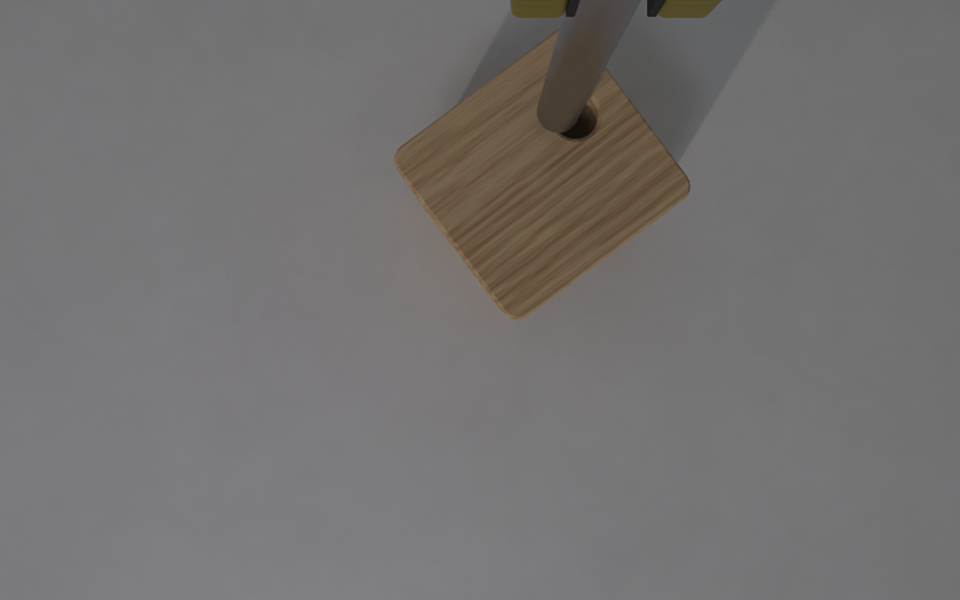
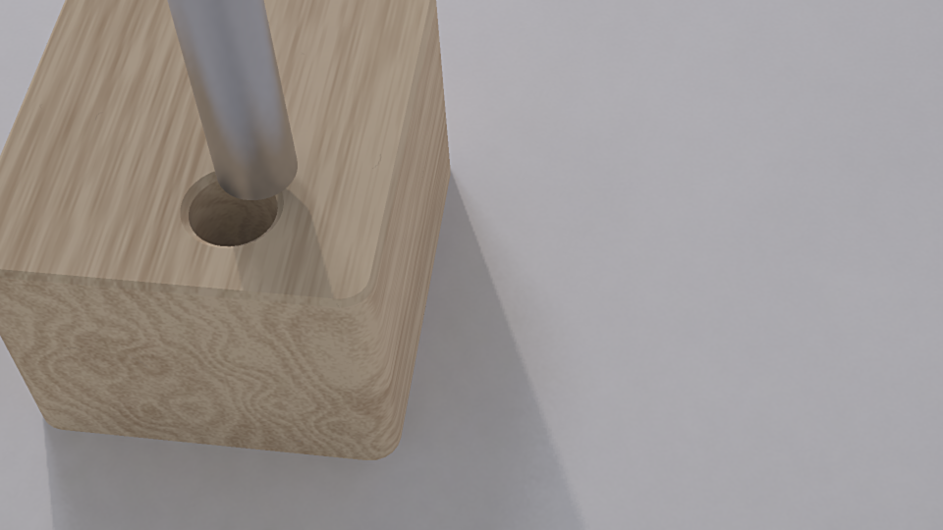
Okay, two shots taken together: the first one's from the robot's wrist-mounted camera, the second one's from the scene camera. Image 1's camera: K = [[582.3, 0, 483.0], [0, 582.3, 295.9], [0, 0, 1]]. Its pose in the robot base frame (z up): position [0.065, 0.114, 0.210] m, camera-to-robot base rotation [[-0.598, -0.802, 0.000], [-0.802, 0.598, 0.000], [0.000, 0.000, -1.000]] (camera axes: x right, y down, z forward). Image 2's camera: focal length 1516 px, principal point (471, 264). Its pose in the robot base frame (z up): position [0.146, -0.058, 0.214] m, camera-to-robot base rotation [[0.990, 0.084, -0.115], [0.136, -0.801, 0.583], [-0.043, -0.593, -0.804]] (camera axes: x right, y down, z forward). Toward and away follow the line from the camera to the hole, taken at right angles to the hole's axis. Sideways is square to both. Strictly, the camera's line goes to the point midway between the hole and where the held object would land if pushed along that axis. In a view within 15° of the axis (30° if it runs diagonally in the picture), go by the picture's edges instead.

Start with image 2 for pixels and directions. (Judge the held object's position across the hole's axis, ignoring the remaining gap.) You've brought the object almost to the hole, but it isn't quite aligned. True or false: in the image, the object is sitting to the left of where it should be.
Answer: False
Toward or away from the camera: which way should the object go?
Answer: Toward the camera
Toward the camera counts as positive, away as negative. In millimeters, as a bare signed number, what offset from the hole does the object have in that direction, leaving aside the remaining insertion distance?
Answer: -2.7
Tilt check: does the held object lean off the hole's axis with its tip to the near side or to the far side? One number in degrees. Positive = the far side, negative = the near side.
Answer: 0
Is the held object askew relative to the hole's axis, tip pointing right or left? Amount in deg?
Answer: 0°
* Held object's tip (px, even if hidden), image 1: (557, 113)
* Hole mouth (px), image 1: (576, 115)
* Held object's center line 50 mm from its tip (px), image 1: (592, 25)
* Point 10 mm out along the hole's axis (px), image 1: (582, 102)
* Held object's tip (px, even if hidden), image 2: (258, 175)
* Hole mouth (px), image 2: (231, 206)
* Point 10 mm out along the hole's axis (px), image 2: (219, 159)
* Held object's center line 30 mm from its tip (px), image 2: (220, 16)
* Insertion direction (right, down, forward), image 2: [0.04, 0.59, 0.80]
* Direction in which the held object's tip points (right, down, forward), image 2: [0.04, 0.59, 0.80]
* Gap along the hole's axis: 2.0 mm
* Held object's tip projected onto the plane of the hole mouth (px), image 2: (260, 184)
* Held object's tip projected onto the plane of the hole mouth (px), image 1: (556, 115)
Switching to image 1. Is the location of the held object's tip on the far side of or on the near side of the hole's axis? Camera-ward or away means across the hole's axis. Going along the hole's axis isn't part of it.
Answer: Near side
